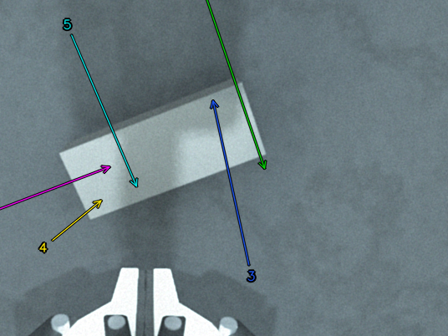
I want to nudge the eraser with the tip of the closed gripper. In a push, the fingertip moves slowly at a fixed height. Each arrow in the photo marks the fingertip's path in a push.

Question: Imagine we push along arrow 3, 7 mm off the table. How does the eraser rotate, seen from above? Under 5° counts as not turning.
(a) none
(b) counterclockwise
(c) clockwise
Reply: b
